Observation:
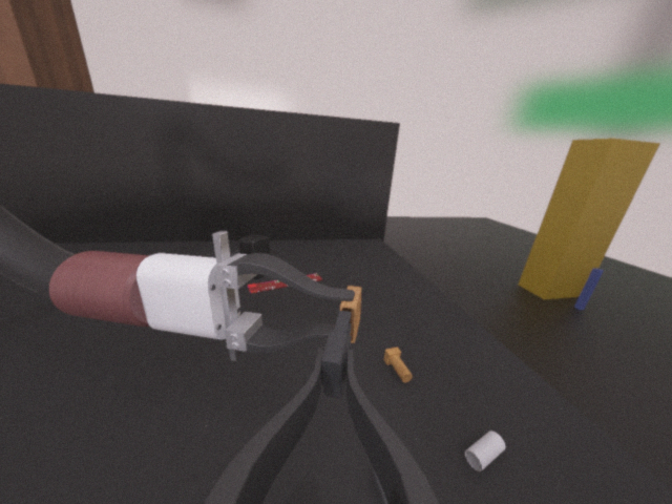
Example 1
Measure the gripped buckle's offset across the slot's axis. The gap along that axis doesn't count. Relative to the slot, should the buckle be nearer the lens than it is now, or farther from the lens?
Farther
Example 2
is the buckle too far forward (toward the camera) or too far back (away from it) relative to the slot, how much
too far forward, 7.0 mm
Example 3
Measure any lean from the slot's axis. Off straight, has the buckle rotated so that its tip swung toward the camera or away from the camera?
Toward the camera
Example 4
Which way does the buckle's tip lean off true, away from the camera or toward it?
Toward
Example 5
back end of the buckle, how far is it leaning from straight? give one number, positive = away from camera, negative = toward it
+9°
